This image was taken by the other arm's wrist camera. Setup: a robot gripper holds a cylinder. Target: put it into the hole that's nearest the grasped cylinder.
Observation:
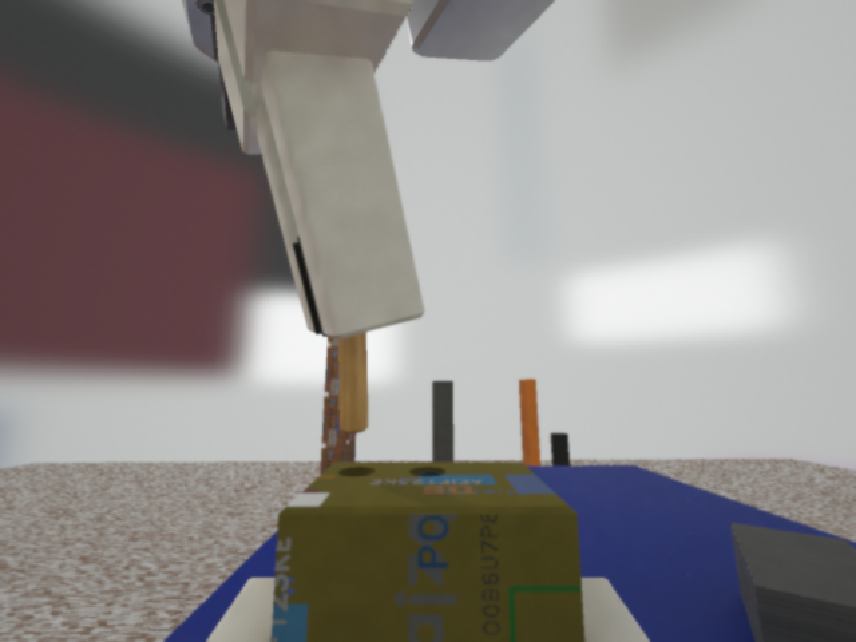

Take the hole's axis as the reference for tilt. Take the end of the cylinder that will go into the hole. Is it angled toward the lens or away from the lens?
Away from the lens
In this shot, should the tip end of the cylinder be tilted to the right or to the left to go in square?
It should be tilted to the left.
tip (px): (354, 430)
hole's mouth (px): (357, 471)
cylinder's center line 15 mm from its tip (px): (353, 355)
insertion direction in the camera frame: [0.00, 0.99, -0.15]
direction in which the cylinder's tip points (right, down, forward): [0.02, 1.00, -0.02]
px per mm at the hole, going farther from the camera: 1.3
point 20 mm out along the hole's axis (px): (359, 368)
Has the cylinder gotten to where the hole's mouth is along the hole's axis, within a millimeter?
no
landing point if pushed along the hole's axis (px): (353, 470)
